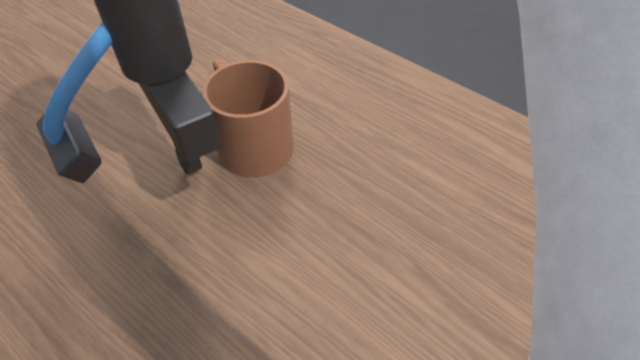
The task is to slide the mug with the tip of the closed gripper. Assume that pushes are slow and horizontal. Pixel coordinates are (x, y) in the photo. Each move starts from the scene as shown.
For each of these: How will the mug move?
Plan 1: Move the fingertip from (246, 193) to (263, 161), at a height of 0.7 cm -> It slides, and turns counterclockwise by about 20° (seen from above).
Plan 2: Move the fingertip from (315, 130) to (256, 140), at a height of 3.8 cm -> It slides, and turns clockwise by about 35° (seen from above).
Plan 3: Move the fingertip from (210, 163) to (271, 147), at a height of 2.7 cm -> It slides, and turns counterclockwise by about 40° (seen from above).
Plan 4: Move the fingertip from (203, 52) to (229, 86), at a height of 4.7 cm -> It slides along with almost no turn.
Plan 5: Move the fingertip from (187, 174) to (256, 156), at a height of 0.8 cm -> It slides, and turns counterclockwise by about 20° (seen from above).
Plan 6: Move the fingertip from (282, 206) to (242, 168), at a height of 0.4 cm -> It slides, and turns clockwise by about 20° (seen from above).
